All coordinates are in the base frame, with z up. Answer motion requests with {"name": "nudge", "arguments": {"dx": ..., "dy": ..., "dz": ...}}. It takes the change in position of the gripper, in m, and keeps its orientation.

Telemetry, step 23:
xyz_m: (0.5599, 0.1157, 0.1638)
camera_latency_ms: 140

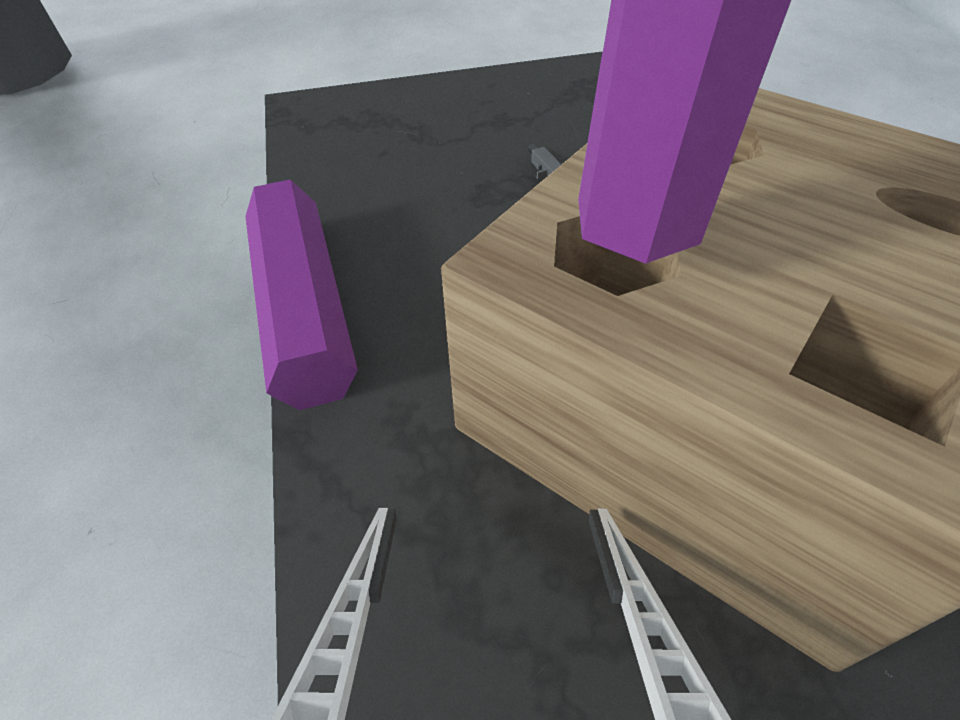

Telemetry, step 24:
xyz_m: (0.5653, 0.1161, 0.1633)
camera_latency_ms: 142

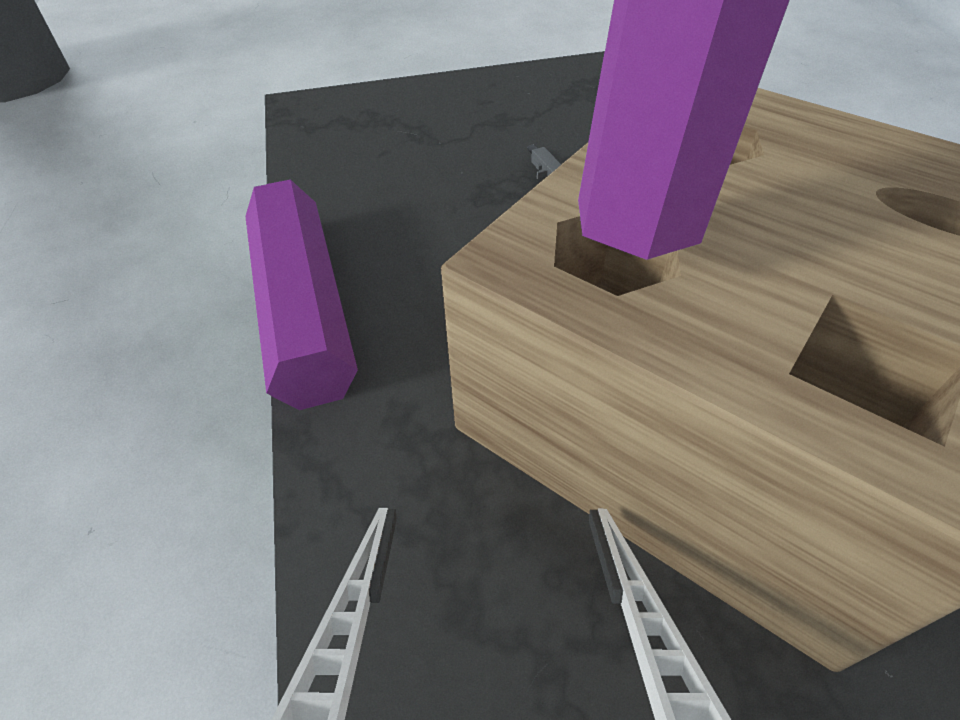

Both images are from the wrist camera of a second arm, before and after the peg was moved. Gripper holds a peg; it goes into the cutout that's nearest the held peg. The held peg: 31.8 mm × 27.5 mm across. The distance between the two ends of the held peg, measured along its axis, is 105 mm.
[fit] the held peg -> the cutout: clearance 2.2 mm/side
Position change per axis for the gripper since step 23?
(0.0054, 0.0004, -0.0005)
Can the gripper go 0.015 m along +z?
{"name": "nudge", "arguments": {"dx": 0.0000, "dy": 0.0000, "dz": 0.0150}}
